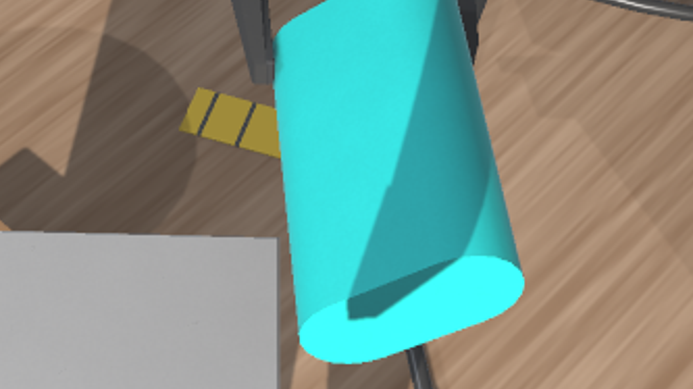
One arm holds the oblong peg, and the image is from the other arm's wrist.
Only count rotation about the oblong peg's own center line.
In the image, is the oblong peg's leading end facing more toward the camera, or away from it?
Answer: Toward
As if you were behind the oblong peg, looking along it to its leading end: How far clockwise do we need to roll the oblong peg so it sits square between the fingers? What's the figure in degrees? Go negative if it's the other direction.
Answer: -32
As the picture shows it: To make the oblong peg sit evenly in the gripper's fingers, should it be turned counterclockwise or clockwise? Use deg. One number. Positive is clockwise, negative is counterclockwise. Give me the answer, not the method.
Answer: 32
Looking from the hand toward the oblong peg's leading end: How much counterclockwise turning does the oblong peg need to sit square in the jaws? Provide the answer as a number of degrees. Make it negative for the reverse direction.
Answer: 32
